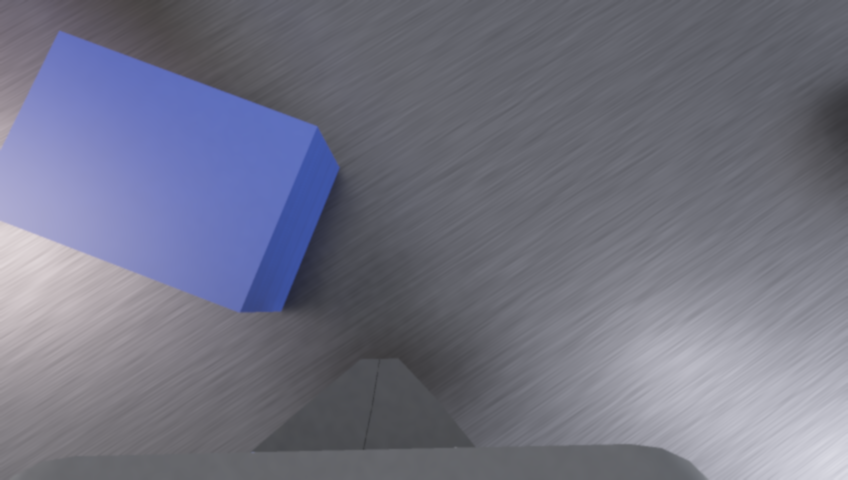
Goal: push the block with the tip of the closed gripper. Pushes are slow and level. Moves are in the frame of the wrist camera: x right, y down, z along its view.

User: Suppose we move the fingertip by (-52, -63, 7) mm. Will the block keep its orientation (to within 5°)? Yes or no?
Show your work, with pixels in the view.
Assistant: The push goes from (380, 383) to (206, 163).
In the view, it goes mostly up.
The center of mass is at (181, 185). Projected to the push's height, it's at (153, 171).
The push's line passes right of the center of mass.
Pushing up, right of the center of mass, turns it counterclockwise.
Answer: No

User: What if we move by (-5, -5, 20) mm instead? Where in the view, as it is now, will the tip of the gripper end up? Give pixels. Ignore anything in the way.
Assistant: (370, 351)

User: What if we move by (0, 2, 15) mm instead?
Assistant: (384, 375)

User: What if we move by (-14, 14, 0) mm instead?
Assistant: (332, 431)

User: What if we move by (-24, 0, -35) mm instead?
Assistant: (255, 426)

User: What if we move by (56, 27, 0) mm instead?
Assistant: (579, 477)

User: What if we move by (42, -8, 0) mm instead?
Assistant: (528, 355)

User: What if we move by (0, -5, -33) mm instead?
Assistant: (368, 399)
